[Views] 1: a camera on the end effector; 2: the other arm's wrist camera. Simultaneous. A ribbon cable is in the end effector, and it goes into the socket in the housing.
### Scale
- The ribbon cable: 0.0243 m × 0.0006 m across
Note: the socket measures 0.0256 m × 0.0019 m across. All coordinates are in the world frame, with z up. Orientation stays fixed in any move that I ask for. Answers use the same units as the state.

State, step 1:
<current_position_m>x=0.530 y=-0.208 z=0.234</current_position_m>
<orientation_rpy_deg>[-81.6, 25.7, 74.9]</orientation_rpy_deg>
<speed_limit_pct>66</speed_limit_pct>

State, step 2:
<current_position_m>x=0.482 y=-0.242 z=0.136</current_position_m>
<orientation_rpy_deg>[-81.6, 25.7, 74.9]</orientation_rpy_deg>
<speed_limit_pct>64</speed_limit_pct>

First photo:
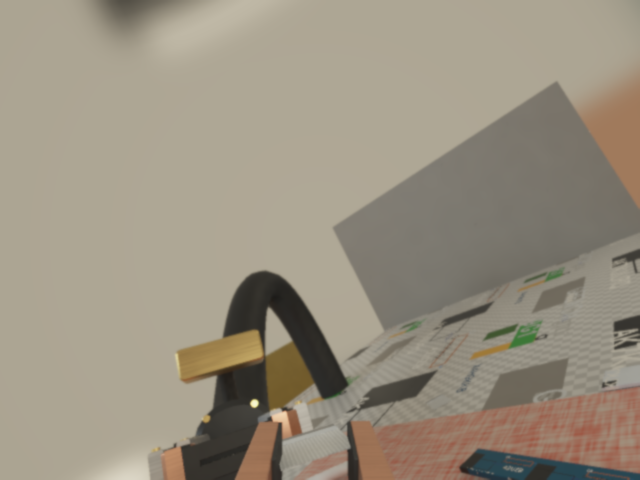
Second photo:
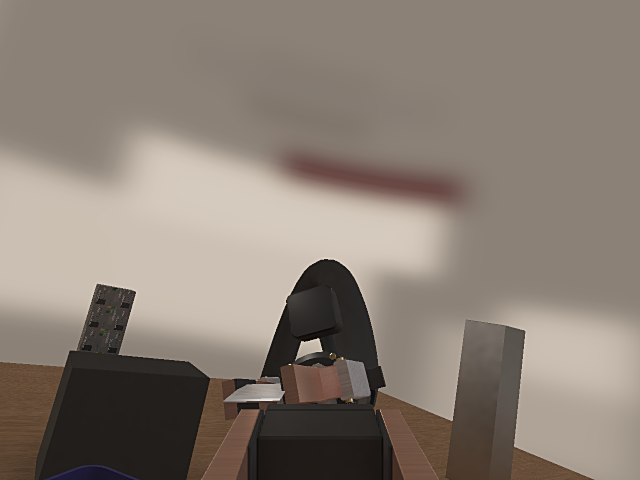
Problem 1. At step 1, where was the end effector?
x=0.530 y=-0.208 z=0.234
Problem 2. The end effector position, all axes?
x=0.482 y=-0.242 z=0.136
